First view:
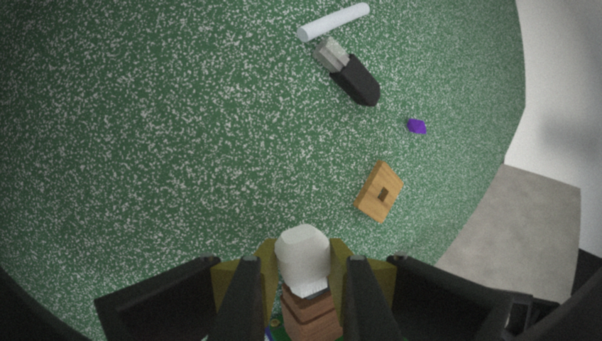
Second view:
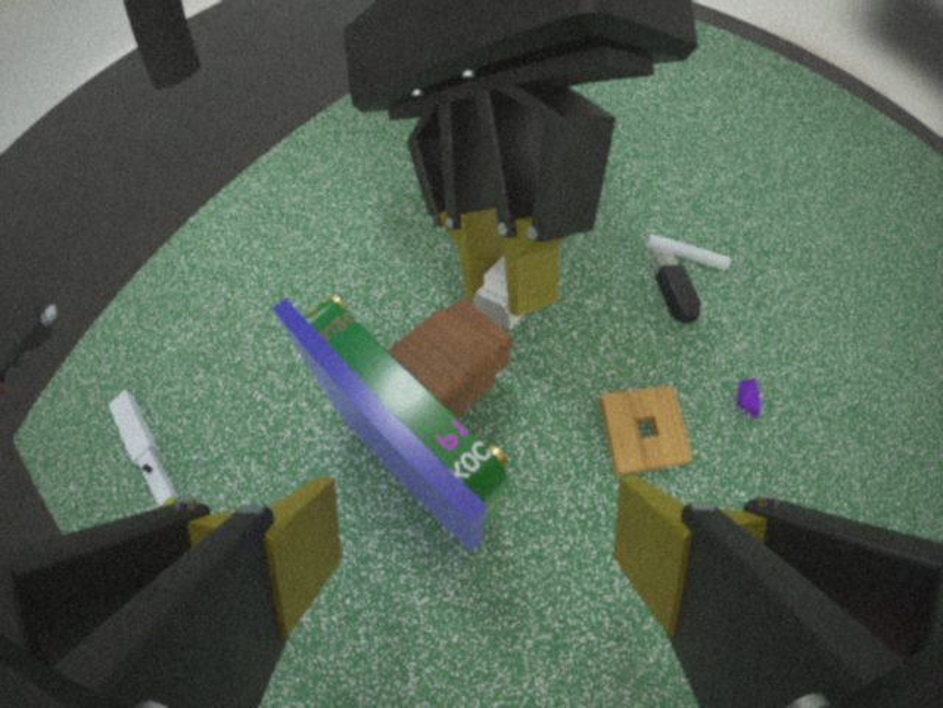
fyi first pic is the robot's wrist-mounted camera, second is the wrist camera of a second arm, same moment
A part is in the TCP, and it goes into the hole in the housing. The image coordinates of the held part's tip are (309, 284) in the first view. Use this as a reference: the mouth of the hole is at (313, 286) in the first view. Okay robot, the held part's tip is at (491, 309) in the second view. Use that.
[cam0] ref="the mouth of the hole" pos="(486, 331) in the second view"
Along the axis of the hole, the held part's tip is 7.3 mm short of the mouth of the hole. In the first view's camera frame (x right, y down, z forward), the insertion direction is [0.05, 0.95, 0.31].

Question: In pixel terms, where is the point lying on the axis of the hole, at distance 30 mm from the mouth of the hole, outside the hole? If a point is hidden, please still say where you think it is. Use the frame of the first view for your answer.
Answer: (312, 241)
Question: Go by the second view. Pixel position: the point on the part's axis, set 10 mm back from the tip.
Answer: (505, 294)
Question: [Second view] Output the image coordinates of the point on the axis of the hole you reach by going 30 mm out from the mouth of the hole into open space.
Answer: (534, 289)
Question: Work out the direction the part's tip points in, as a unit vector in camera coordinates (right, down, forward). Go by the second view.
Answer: [-0.61, 0.68, -0.40]
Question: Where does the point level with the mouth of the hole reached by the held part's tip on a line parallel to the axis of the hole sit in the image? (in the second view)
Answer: (478, 320)
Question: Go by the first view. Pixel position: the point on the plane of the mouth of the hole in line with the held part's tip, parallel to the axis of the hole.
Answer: (309, 293)
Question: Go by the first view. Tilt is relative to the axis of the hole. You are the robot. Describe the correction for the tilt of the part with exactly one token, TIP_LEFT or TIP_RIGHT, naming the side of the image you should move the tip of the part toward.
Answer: TIP_LEFT
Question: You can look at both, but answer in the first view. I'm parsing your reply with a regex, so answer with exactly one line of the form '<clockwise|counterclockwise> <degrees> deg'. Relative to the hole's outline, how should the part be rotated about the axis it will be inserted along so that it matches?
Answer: counterclockwise 8.1 deg
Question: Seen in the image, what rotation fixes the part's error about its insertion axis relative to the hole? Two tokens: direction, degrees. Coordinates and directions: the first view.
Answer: anticlockwise 8.1
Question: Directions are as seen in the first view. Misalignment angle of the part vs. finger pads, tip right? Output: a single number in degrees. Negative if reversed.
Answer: 8.5
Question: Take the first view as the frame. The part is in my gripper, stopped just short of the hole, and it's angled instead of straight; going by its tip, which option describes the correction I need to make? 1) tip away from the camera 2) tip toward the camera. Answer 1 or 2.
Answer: 2
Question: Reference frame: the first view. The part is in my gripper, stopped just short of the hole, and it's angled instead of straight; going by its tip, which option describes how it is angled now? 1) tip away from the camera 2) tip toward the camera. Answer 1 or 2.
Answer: 1
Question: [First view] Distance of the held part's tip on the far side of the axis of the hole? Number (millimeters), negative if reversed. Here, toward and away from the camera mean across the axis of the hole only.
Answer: -4.9
